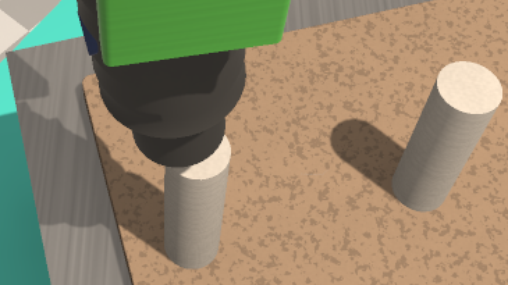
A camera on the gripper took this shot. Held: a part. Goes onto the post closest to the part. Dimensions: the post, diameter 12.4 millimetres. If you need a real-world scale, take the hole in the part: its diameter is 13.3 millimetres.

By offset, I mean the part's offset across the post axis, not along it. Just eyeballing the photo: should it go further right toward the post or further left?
It should go further right.
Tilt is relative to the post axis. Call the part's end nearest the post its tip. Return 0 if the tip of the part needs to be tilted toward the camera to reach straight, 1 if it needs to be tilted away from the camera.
0
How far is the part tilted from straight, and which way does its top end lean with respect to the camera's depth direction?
2 degrees, top end toward the camera
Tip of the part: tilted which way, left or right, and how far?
5° to the right
